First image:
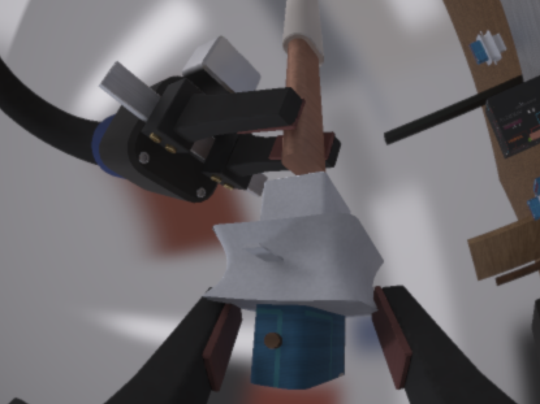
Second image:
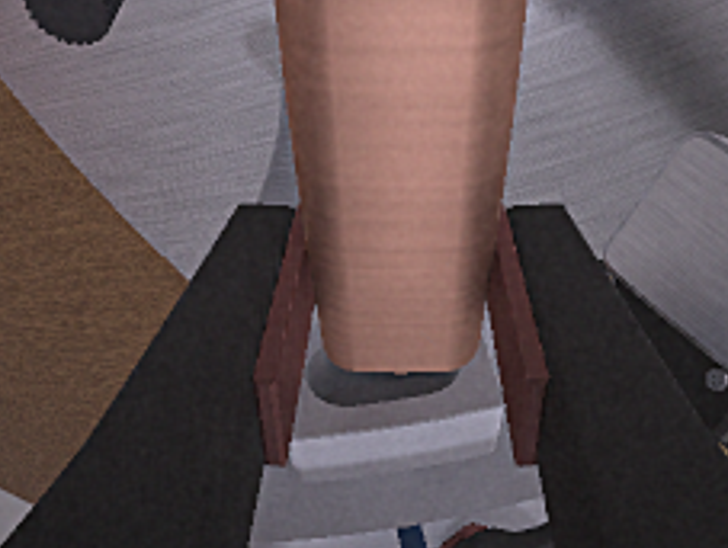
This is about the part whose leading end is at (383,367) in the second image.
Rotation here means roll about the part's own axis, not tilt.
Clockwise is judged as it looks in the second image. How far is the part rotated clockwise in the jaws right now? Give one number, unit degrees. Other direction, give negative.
21
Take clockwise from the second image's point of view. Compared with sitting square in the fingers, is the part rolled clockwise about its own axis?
yes
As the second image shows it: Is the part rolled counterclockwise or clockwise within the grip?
clockwise
